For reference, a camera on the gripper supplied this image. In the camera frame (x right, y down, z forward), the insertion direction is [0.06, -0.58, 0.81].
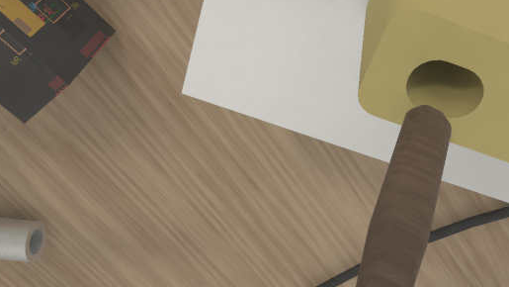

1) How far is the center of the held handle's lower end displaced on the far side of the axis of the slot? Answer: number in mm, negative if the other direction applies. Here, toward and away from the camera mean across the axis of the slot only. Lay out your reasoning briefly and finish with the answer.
Leading end at (430, 114), slot at (444, 90)
Gap along the axis ≈ 0.7 mm
Pushed straight in, it lands at (430, 112)
Its miss has a component of 21.0 px farther from the camera
Scale that way ≈ 3.87 px/mm
Offset = 21.0 / 3.87 = 5.4 mm
=> 5.4
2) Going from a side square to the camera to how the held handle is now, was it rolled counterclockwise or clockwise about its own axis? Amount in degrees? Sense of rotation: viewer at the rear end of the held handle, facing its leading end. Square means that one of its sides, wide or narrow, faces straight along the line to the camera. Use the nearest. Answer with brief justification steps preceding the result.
Across its leading end, its midline runs from (417, 108) to (443, 120)
Square to the camera, that would run from (416, 110) to (444, 118)
So it's rolled about 13° clockwise
=> clockwise, 13°
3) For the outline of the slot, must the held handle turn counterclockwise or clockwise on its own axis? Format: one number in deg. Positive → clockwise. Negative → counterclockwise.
-1
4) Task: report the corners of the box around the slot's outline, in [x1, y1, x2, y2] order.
[406, 60, 483, 117]
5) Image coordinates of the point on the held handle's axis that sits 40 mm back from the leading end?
(396, 240)
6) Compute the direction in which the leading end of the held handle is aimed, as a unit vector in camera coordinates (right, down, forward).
[0.25, -0.58, 0.78]
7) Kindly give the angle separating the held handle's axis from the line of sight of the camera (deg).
34°
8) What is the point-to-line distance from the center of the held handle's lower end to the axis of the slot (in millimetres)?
6.5 mm
